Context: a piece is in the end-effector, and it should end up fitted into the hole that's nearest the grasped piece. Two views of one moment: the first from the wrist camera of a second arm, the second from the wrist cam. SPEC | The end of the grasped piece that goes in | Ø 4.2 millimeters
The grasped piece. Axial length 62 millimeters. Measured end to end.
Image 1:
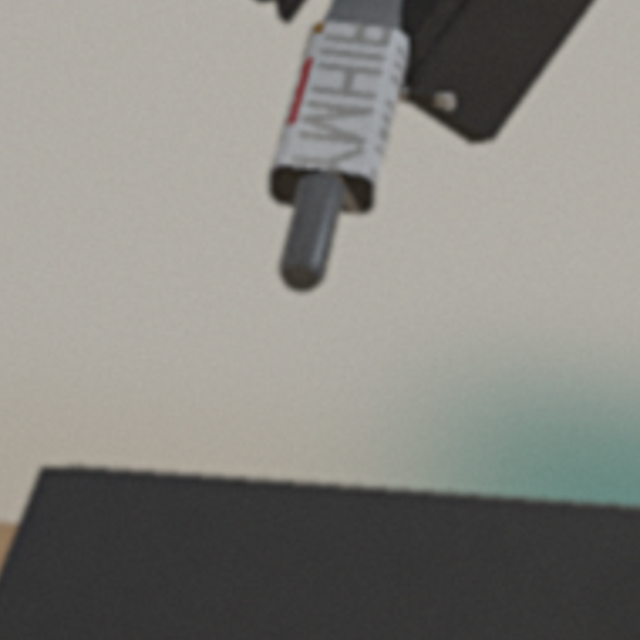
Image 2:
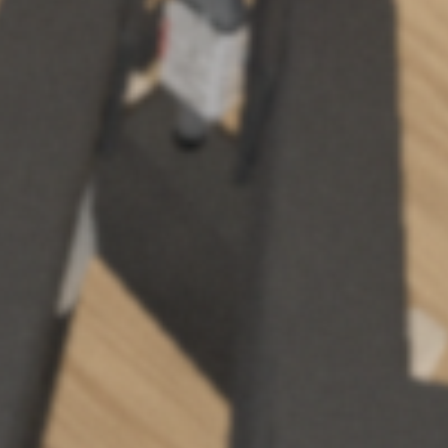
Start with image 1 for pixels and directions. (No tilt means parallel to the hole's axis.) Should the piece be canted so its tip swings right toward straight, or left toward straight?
Left

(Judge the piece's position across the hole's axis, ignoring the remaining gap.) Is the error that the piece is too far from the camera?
No

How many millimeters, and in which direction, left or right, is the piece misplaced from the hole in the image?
3 mm, right
